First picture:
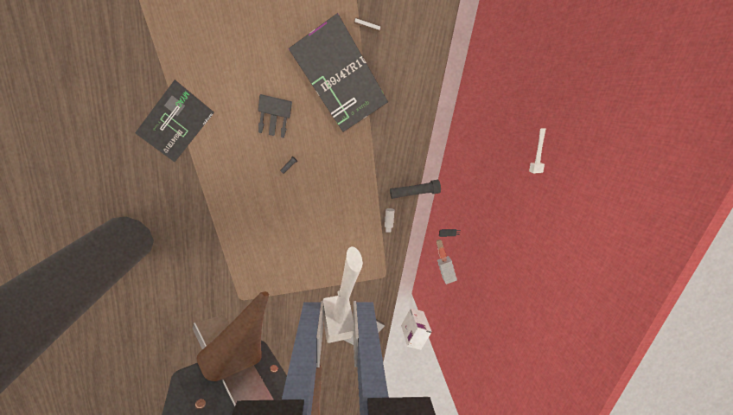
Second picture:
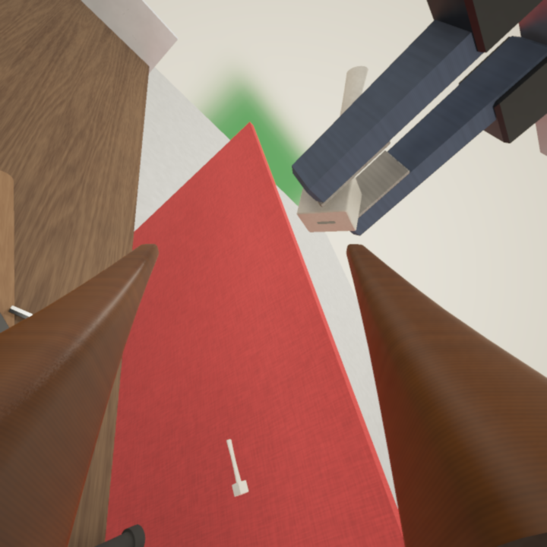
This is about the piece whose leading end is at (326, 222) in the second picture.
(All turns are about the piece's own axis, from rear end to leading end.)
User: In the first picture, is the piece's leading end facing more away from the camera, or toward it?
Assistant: Away
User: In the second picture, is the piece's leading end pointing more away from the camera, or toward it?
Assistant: Toward
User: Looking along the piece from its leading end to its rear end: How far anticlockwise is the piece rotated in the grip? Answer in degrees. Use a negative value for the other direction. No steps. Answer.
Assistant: -12
